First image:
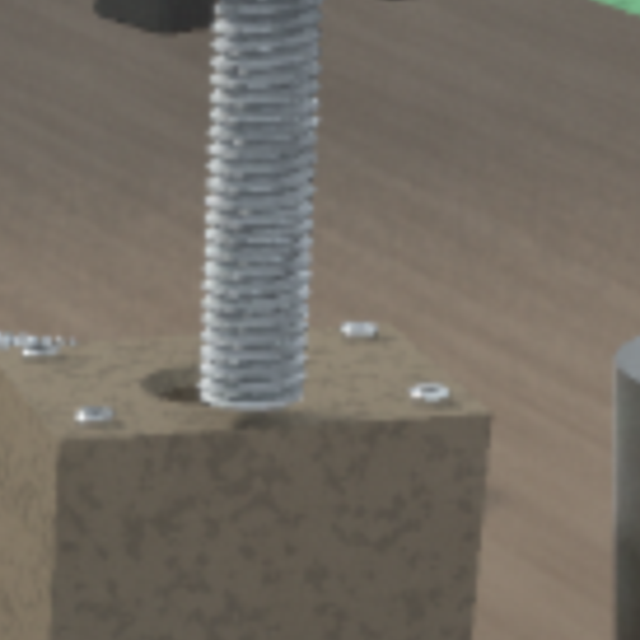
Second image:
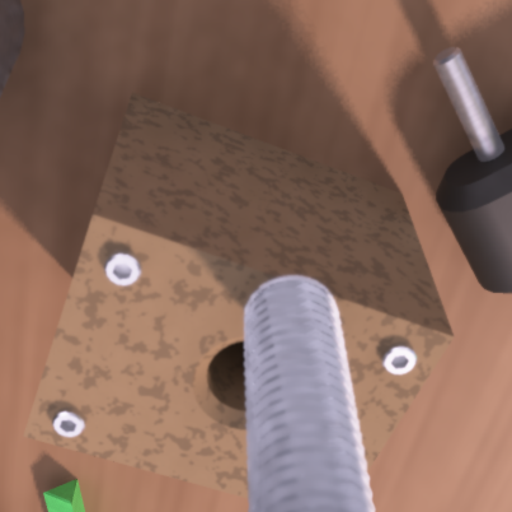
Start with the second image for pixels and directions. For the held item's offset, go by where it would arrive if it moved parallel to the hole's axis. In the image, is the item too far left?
No

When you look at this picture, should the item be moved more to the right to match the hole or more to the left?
left

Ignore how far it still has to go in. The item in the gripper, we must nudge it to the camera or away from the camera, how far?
Away from the camera, 13.5 mm.
